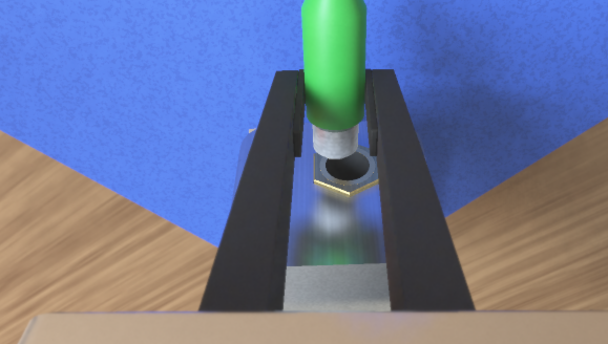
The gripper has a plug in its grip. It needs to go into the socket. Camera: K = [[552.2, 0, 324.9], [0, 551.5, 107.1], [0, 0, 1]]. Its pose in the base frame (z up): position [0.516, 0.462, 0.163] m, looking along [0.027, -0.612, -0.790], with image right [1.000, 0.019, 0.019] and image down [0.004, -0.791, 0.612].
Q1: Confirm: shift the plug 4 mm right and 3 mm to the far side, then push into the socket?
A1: No. Tilt the plug's rear end 4.4° to the near side, pivoting on its tip. Then make that move, and push it straight in.
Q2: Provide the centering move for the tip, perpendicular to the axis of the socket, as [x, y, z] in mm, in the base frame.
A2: [3.8, 0.2, -2.6]
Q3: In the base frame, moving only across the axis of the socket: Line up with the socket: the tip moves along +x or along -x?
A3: +x
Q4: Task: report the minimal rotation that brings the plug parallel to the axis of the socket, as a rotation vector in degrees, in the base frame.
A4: [4, 0, 1]
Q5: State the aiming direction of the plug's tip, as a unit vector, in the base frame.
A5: [0.04, -1.00, 0.08]
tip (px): [335, 149]
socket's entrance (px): [347, 165]
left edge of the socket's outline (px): [325, 165]
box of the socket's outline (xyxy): [325, 150, 369, 180]
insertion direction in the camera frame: [0.03, 0.79, 0.61]
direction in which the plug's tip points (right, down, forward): [0.02, 0.83, 0.55]
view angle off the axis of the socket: 46.2°
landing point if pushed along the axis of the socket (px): [336, 171]
